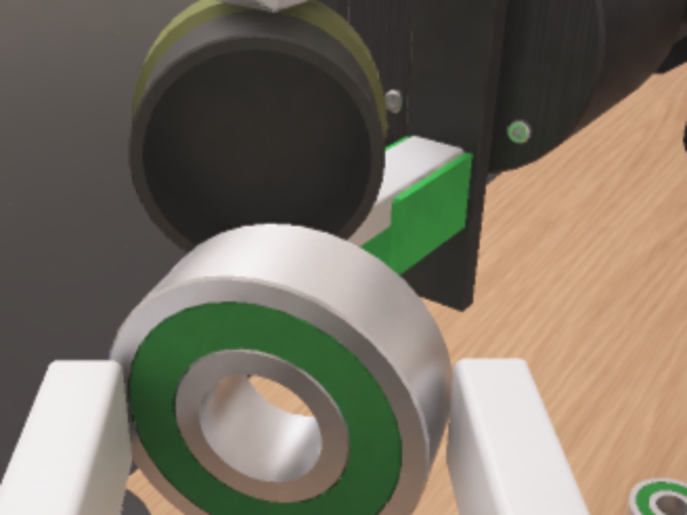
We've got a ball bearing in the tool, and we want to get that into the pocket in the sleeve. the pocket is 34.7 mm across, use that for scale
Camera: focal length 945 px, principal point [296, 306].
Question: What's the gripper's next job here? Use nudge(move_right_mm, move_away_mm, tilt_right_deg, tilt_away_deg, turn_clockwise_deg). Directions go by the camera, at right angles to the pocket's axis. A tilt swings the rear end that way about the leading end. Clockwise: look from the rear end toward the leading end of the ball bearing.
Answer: nudge(-5.6, -3.2, 20, 0, 0)
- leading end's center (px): [297, 367]
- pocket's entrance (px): [257, 163]
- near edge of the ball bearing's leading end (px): [302, 227]
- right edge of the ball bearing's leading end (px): [452, 402]
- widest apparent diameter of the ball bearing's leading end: 315 px
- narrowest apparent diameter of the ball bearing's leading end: 244 px
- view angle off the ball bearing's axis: 39°
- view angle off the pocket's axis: 23°
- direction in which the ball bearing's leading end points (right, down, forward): [0.33, -0.49, 0.81]
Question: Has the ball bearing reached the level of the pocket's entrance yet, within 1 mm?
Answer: no
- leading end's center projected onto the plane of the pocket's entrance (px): [293, 183]
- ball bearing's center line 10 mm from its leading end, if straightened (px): [298, 425]
